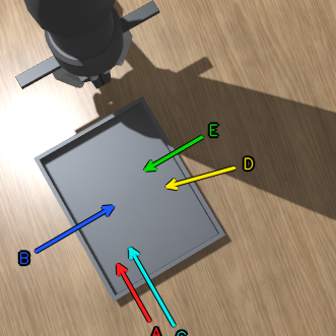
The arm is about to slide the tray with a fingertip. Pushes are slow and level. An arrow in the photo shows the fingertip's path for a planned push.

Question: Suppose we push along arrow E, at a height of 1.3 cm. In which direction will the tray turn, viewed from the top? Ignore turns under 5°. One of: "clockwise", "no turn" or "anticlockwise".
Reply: anticlockwise
